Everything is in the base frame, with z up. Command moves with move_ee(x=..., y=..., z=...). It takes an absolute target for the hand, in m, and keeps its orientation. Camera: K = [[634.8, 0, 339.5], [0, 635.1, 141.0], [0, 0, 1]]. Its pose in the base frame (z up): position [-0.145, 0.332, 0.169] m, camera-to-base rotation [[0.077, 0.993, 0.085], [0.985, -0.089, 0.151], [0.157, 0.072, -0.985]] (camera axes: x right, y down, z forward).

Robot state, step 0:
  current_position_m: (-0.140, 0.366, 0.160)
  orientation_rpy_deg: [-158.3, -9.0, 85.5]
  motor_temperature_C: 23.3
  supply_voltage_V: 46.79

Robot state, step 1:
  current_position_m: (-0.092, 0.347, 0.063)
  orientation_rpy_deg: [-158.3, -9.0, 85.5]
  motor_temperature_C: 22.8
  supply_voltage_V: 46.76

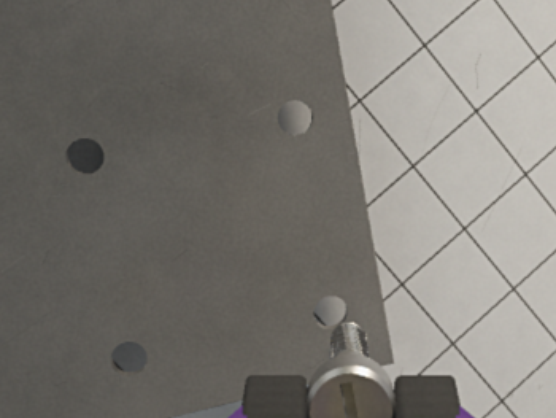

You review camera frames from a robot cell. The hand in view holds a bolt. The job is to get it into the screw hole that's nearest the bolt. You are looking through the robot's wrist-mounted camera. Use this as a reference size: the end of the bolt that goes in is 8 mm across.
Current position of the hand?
(-0.092, 0.347, 0.063)
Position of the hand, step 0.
(-0.140, 0.366, 0.160)
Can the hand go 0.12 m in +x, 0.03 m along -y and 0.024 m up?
move_ee(x=0.028, y=0.317, z=0.087)
